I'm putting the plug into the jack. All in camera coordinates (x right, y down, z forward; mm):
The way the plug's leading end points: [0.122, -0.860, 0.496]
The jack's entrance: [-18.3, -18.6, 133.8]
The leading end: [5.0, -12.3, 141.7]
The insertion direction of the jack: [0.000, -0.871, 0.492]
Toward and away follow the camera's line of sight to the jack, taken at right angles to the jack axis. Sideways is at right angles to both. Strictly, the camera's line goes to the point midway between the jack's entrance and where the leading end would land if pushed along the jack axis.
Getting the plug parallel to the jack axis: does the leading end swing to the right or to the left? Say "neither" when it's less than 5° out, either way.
Left
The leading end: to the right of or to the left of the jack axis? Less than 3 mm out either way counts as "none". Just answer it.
Right
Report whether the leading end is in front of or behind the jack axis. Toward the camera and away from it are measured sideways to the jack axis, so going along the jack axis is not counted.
Behind
